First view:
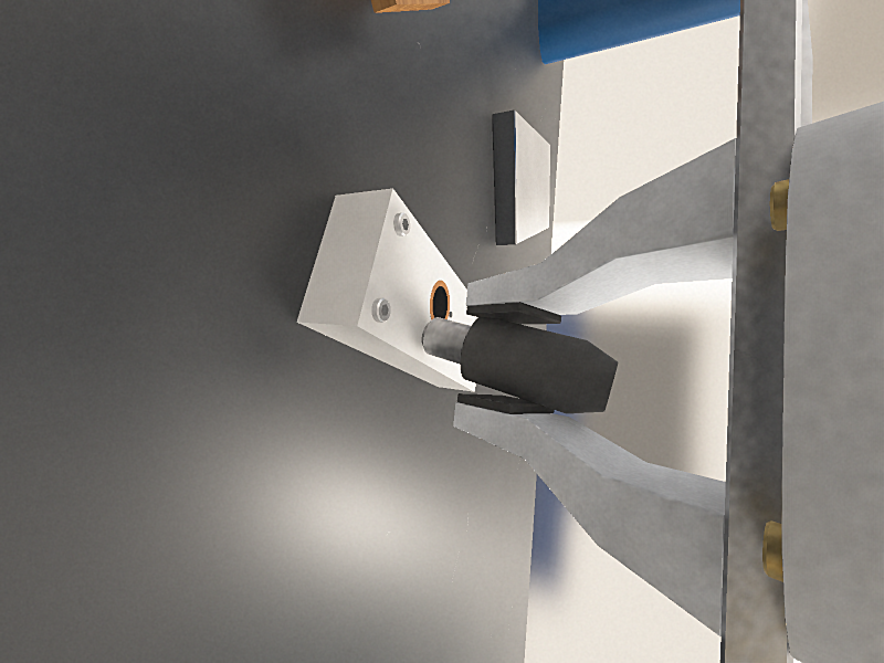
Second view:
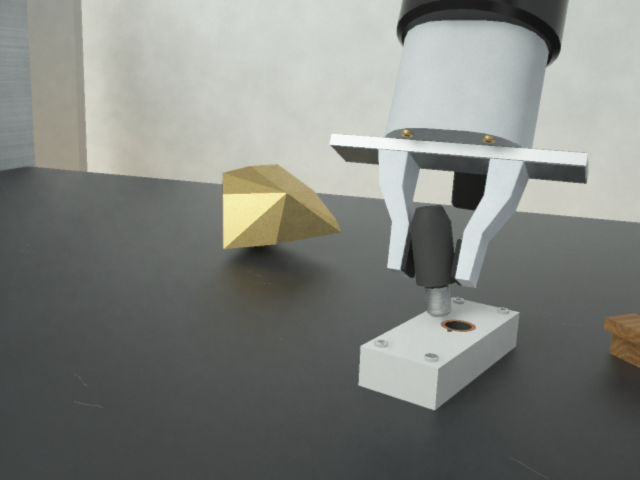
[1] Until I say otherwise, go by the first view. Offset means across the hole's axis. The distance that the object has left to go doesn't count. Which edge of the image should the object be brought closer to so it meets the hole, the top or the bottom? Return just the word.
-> top
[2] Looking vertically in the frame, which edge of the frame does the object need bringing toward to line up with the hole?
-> The top edge
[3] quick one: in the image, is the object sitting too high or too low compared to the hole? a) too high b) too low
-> b
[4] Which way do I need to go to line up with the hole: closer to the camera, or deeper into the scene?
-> Deeper into the scene.
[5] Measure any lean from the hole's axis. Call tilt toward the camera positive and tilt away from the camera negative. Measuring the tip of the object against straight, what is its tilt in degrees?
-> -3°
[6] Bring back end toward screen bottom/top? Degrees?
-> Toward screen top, 10°
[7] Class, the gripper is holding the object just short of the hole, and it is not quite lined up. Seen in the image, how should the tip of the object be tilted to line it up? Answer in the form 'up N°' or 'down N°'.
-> down 10°
